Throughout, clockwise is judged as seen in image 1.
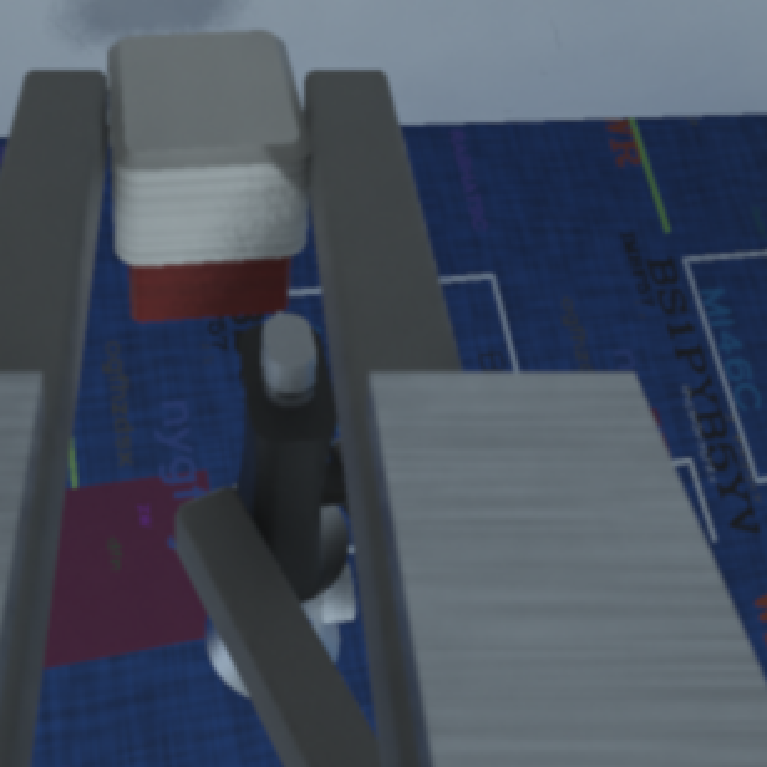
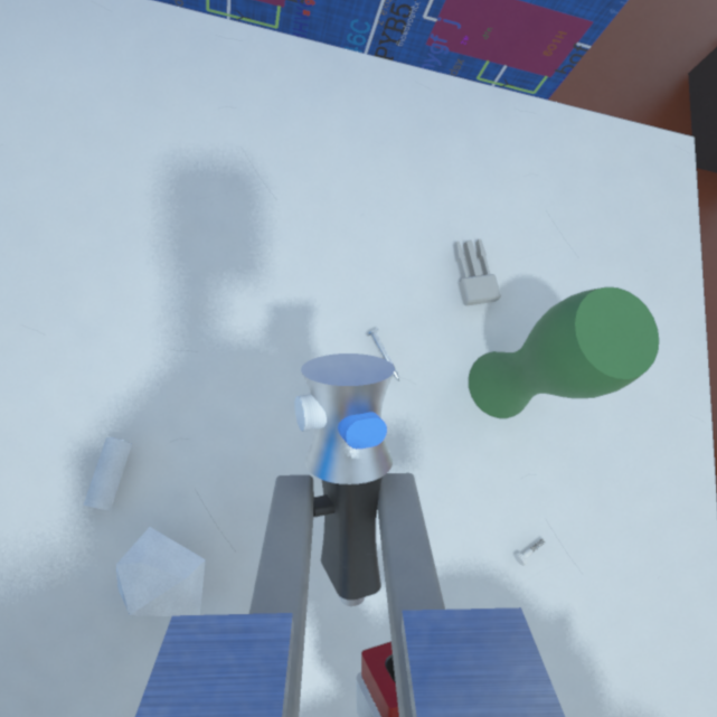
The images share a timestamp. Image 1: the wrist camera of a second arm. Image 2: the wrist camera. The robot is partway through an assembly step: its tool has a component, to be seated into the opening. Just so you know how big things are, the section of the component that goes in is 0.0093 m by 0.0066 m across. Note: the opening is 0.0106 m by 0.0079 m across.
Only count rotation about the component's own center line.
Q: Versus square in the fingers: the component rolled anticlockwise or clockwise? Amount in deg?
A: clockwise, 20°
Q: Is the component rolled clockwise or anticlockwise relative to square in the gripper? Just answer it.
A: clockwise
